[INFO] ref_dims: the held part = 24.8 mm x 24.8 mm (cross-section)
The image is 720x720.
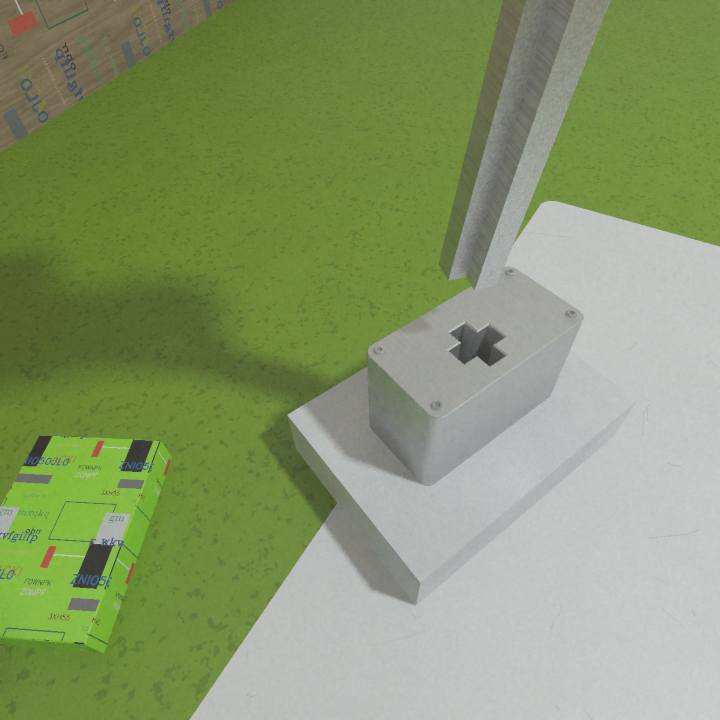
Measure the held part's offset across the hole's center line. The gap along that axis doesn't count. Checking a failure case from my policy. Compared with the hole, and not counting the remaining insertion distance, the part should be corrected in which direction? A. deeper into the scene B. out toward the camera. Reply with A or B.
B
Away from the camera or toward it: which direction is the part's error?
Away from the camera.
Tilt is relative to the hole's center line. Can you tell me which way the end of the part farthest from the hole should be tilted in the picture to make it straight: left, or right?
Left
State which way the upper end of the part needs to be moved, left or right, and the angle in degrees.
Left, 6.1 degrees
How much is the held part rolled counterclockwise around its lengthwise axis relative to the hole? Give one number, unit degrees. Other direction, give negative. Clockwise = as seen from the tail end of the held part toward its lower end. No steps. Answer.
-17.6
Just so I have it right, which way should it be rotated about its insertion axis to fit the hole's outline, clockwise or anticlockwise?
Anticlockwise
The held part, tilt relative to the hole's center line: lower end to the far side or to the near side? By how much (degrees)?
Far side, 4.8 degrees
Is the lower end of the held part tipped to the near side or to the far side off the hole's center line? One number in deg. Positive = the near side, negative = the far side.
-4.8
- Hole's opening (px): (477, 343)
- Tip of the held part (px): (470, 266)
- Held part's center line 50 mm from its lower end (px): (506, 157)
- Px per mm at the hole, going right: 2.3
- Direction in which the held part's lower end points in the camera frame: [-0.04, 0.55, 0.83]
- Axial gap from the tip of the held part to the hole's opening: 36.0 mm
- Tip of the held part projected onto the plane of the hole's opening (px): (460, 328)
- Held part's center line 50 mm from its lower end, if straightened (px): (491, 147)
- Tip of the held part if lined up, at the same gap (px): (490, 281)
